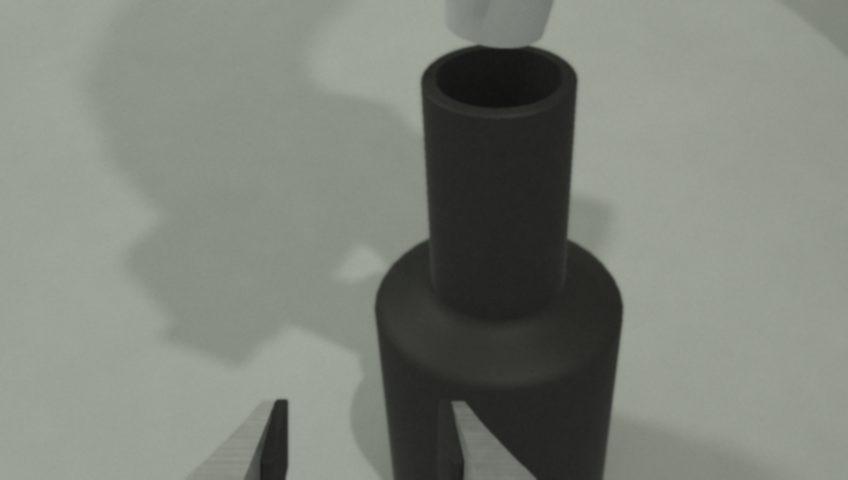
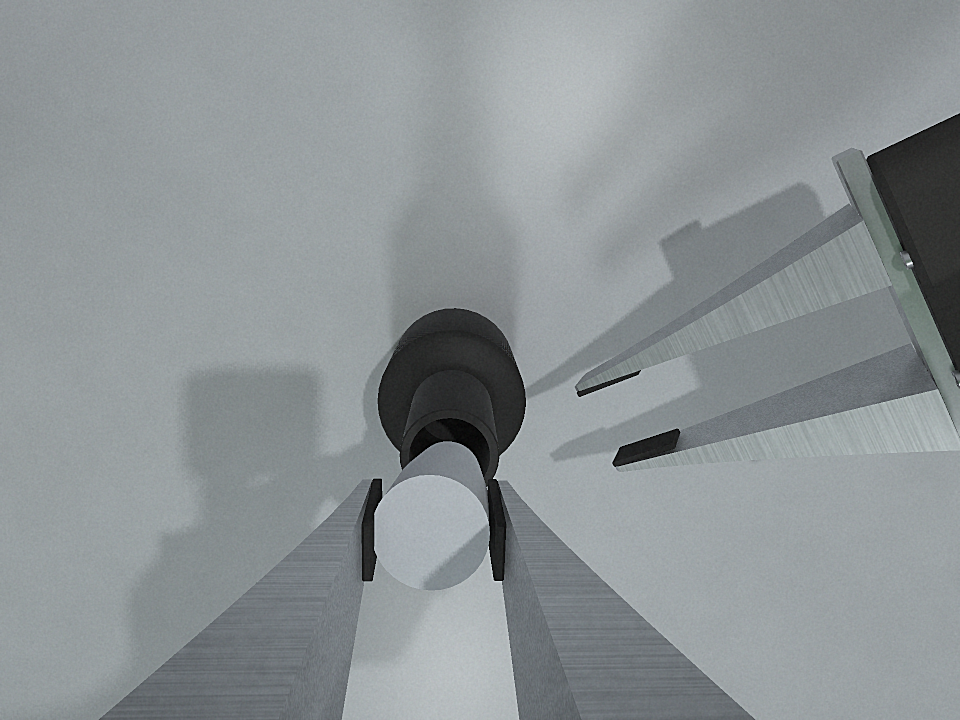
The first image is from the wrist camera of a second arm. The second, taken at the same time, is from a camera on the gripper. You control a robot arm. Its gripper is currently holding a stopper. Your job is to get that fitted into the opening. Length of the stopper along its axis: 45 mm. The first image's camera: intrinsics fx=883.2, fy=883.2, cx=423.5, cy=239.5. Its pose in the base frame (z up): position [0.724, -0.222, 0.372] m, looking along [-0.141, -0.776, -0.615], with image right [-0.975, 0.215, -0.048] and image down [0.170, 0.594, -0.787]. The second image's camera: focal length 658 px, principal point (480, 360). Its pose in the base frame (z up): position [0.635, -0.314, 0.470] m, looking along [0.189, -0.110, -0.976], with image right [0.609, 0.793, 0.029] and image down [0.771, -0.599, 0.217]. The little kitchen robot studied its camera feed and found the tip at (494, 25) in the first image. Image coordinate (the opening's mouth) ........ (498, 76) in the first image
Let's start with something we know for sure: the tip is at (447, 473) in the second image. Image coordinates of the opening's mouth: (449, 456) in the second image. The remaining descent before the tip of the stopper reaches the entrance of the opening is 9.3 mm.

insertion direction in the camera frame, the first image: [0.05, 0.79, 0.62]
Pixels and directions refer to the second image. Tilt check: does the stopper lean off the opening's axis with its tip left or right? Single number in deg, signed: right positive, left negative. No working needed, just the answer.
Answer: 4
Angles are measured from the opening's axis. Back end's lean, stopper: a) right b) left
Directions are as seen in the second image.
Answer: b
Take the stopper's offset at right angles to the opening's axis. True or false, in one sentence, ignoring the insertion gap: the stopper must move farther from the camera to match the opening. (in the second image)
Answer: False, it must not move farther from the camera.
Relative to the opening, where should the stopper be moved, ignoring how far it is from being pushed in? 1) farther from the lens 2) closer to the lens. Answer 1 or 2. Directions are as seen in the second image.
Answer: 2
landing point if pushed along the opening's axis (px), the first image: (494, 74)
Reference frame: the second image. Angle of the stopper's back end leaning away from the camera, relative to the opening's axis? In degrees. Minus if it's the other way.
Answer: -7
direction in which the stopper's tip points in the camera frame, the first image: [-0.09, 0.78, 0.62]
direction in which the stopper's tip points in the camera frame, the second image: [0.03, -0.09, 1.00]
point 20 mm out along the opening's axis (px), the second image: (448, 486)
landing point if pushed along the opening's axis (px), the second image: (448, 460)
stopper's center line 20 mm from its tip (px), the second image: (441, 495)
